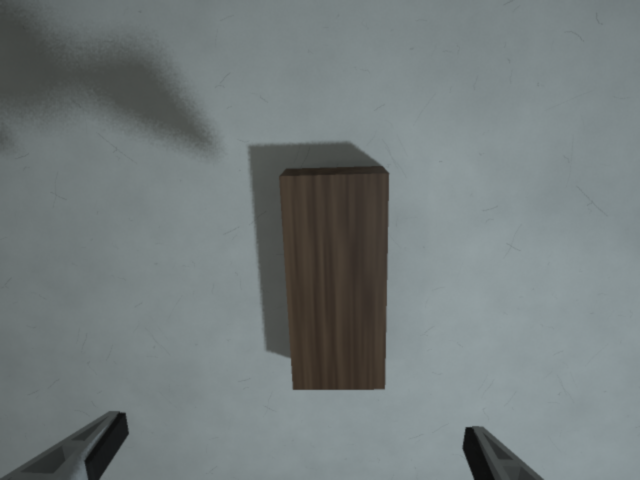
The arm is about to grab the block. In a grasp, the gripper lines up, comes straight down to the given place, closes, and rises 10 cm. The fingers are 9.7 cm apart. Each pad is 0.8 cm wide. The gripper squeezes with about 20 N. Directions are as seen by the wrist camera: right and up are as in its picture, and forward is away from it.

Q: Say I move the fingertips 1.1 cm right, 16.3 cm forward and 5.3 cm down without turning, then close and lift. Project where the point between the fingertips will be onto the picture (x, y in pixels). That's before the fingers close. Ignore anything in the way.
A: (325, 393)

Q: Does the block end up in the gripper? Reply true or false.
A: false

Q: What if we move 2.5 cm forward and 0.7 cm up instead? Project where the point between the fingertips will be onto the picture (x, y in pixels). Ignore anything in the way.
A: (298, 375)
